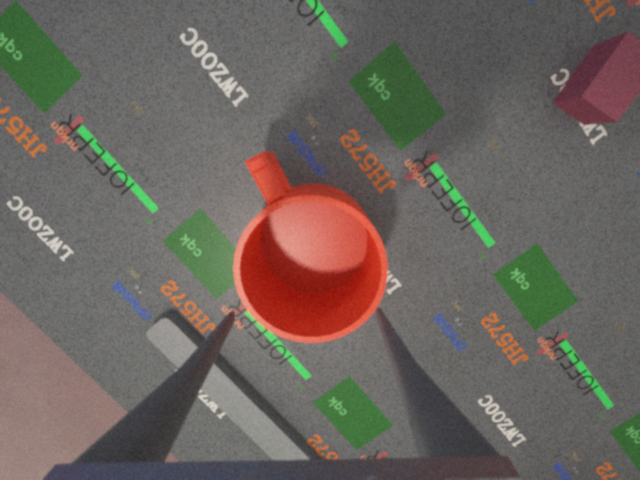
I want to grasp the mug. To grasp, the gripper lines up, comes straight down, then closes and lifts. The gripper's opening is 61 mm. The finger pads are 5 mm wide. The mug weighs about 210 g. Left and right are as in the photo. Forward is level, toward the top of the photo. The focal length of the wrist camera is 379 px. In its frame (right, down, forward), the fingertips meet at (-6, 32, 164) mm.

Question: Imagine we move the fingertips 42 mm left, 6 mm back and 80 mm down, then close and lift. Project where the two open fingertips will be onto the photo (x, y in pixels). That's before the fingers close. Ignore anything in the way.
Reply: (198, 271) and (293, 268)

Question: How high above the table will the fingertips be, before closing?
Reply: 47 mm

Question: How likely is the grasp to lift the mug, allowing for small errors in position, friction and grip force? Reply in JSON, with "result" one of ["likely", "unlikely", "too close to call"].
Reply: {"result": "likely"}

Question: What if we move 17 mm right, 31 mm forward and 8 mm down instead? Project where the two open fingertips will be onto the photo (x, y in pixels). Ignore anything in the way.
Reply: (275, 243) and (416, 239)

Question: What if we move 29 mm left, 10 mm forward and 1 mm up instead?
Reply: (164, 294) and (307, 290)

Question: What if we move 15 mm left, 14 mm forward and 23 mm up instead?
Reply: (177, 305) and (344, 301)

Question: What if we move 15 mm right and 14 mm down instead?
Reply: (274, 303) and (405, 300)

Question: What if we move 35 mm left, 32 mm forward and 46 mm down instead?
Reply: (185, 223) and (300, 219)

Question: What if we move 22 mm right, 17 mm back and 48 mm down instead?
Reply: (294, 307) and (402, 304)

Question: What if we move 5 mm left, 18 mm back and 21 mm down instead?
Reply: (236, 331) and (359, 328)

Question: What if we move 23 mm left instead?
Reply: (182, 315) and (322, 312)
